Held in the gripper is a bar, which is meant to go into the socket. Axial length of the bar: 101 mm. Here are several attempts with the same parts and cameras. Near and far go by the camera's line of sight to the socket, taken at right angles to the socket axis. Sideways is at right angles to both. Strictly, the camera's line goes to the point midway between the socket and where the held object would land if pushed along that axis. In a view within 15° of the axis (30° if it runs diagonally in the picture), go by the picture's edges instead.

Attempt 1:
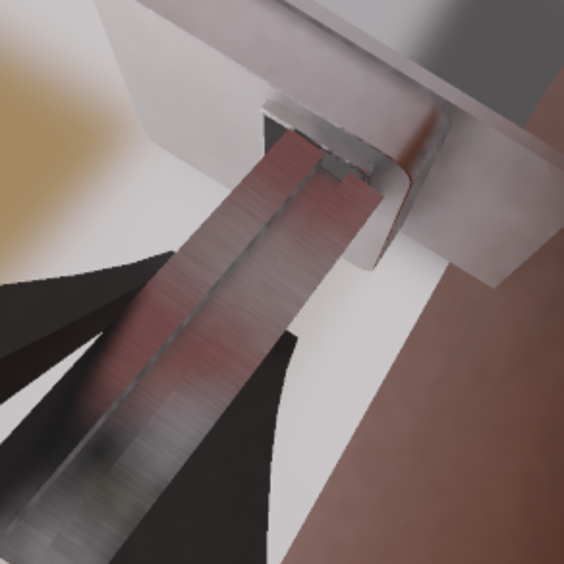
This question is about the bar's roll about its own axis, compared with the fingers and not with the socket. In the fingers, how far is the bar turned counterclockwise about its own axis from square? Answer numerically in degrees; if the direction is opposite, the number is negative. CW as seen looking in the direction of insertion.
0

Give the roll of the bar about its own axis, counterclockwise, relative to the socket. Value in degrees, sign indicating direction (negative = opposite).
-6
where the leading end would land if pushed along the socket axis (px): (331, 178)

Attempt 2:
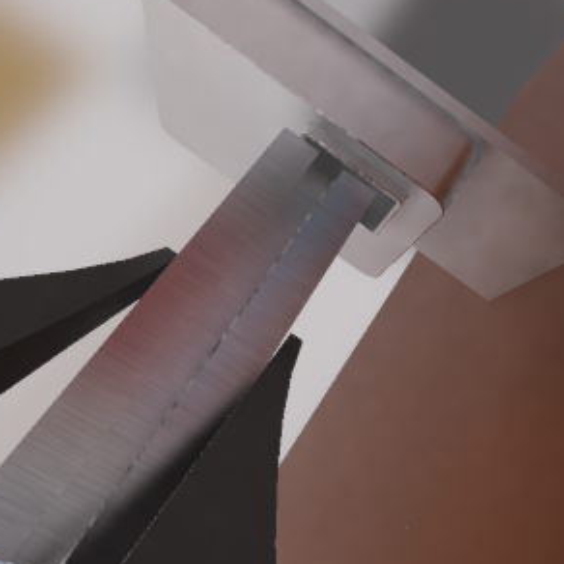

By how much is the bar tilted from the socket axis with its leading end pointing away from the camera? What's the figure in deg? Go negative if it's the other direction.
9

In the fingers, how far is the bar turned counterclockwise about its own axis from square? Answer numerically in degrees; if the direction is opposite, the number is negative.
-7

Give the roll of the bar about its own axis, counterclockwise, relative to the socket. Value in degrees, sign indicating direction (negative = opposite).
-7
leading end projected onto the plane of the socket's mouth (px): (321, 171)

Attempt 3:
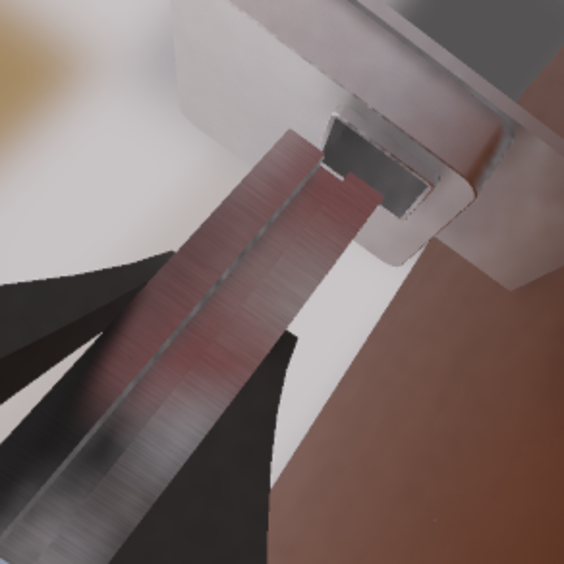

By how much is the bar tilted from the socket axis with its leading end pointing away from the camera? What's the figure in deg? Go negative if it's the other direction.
0

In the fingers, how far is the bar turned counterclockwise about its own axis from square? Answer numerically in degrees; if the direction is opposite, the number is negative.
0

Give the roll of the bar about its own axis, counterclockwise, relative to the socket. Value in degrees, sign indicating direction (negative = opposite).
0
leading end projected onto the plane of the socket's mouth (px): (348, 158)

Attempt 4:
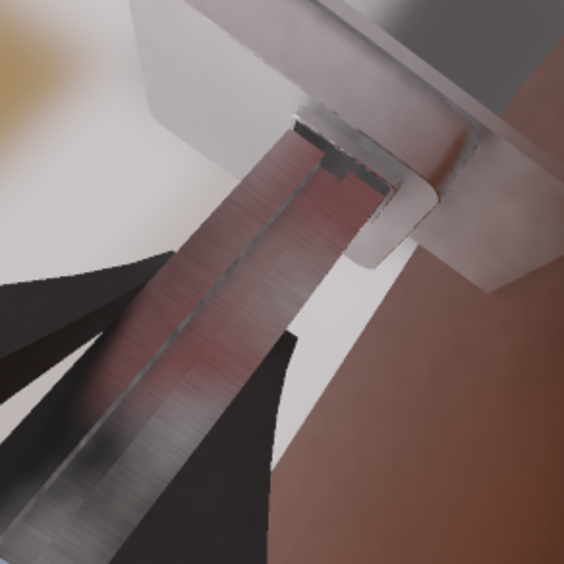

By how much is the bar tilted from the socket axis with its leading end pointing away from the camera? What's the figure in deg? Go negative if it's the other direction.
0

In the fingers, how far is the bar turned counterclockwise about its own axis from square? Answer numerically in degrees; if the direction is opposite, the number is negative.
0

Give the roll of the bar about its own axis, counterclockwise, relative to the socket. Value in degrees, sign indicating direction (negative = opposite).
0
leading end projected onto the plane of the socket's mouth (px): (334, 174)

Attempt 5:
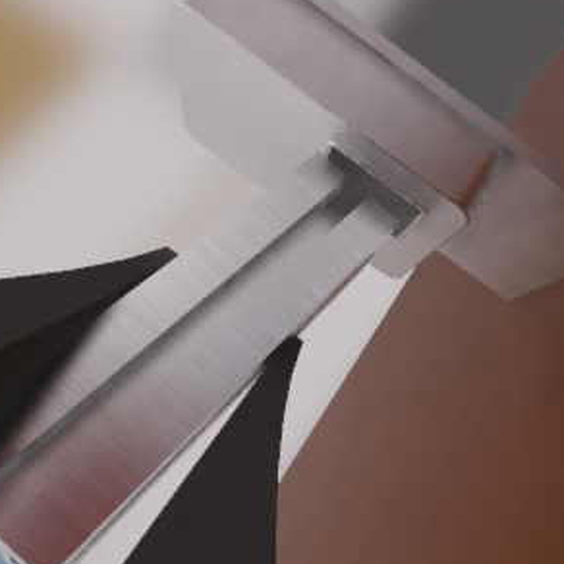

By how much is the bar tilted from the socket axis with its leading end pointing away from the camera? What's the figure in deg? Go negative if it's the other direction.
17

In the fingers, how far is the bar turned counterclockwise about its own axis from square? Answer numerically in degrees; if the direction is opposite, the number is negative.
1

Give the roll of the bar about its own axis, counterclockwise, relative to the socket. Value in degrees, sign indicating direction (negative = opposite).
2
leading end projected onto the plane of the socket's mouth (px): (357, 194)

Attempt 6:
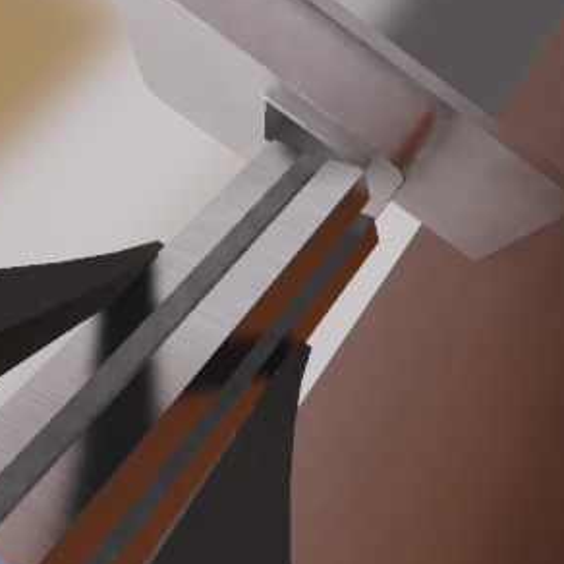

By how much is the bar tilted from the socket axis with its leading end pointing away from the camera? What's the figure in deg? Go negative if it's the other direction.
14

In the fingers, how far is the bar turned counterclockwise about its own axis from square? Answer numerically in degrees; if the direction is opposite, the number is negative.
30

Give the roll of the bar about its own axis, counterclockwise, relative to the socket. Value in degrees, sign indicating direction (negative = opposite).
30
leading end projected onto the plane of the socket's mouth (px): (341, 175)

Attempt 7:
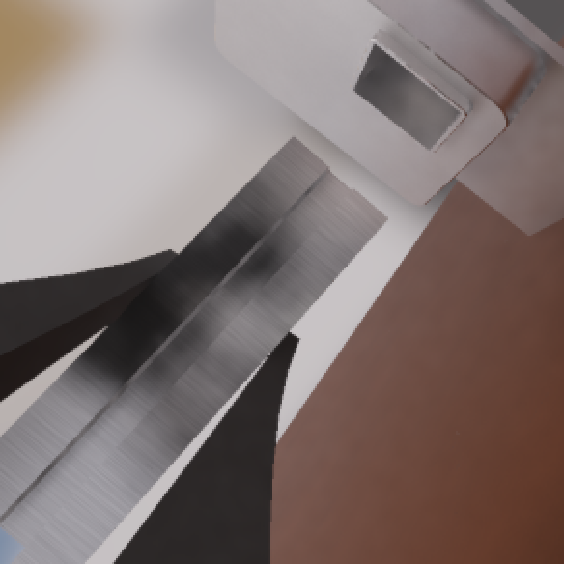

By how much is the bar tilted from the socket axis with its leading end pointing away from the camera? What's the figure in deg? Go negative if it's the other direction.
-15

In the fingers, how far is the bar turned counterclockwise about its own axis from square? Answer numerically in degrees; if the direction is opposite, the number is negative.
1

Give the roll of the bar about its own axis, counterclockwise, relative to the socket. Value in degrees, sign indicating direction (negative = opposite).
1
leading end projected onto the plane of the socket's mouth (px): (415, 98)

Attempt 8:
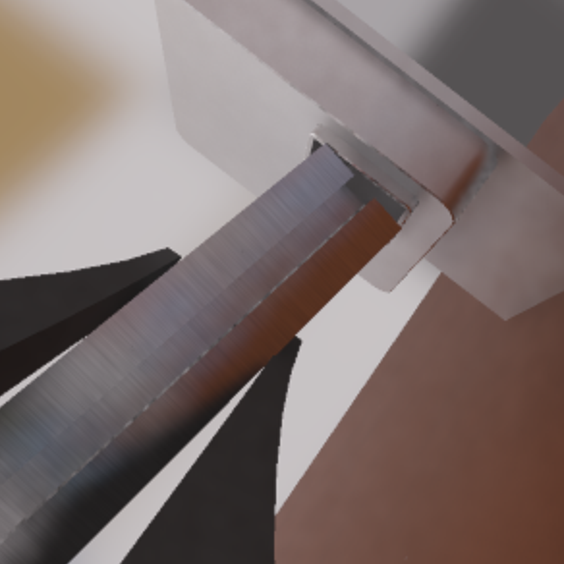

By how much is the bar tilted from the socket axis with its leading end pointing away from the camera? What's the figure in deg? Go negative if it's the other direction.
1

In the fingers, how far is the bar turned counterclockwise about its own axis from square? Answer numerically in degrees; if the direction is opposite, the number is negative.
-9

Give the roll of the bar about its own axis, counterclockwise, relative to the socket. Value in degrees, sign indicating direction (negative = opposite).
-11
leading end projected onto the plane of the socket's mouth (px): (350, 194)
